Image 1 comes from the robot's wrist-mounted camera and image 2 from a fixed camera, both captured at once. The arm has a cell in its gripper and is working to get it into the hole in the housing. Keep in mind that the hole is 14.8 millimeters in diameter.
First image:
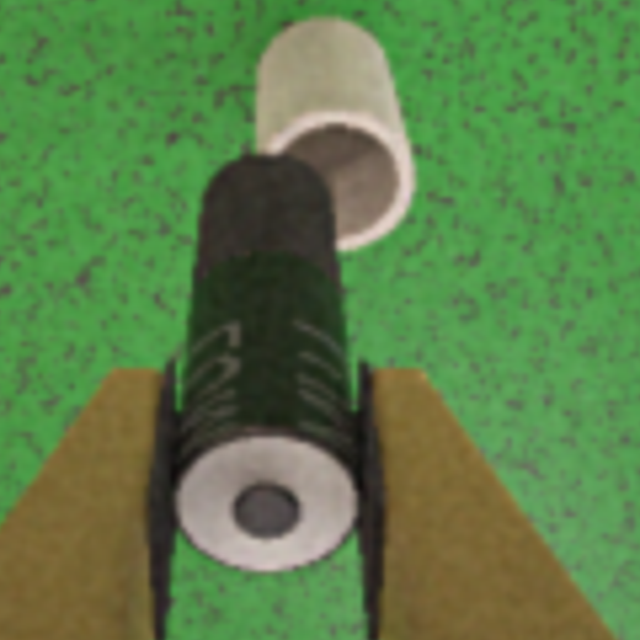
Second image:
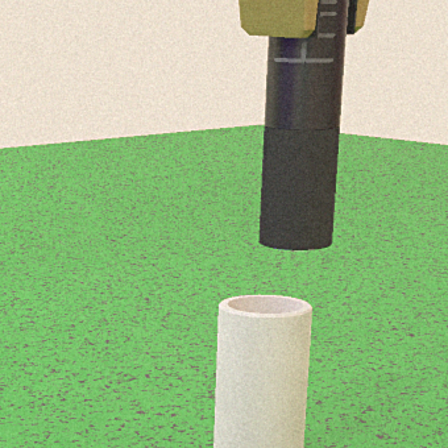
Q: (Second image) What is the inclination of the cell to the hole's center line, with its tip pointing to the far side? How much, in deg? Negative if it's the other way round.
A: 0

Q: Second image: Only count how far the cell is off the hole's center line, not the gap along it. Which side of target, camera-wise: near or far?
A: Far.
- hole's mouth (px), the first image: [335, 182]
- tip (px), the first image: [266, 210]
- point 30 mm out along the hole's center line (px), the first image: [350, 315]
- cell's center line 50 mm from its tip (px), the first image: [266, 506]
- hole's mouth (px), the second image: [265, 304]
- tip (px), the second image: [295, 244]
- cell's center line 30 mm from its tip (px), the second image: [304, 84]
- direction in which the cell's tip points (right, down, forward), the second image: [0.00, 0.93, 0.37]
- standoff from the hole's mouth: 11 mm
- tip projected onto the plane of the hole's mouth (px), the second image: [292, 298]
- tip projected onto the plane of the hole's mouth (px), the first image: [266, 168]
